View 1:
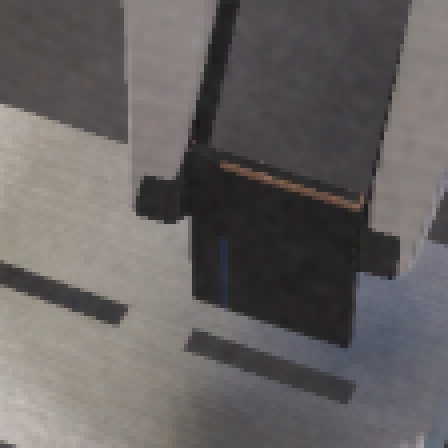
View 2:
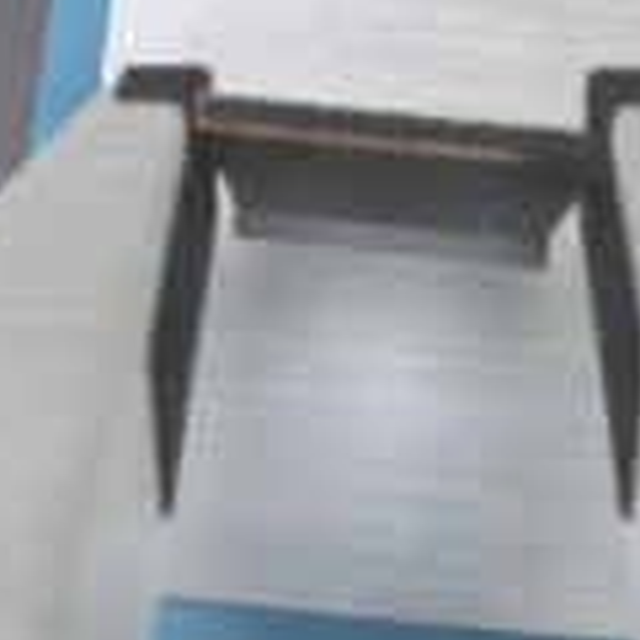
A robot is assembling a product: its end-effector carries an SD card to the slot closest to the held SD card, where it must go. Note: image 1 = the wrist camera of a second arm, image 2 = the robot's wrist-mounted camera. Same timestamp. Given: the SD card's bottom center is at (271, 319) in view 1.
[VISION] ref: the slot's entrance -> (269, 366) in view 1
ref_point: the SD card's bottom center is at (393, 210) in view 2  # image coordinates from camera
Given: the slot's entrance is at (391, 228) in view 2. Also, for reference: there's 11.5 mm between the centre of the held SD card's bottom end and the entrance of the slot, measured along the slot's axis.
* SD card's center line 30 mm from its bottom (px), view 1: (275, 182)
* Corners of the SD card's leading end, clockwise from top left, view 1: (197, 288), (352, 339), (347, 350), (191, 298)
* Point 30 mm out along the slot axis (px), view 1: (273, 239)
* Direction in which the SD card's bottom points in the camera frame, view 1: [0.02, 0.75, 0.66]
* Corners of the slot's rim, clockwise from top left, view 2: (237, 186), (551, 220), (546, 270), (231, 237)
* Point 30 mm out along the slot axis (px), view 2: (397, 164)
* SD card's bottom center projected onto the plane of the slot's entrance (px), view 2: (391, 231)
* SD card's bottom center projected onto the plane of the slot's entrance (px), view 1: (270, 365)
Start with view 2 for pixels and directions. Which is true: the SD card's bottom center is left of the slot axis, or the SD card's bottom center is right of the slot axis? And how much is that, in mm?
0.0 mm
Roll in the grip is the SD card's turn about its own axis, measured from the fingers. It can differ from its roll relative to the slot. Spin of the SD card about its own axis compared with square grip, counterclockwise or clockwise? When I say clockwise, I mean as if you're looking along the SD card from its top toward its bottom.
Clockwise
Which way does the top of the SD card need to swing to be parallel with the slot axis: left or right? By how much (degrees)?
0°
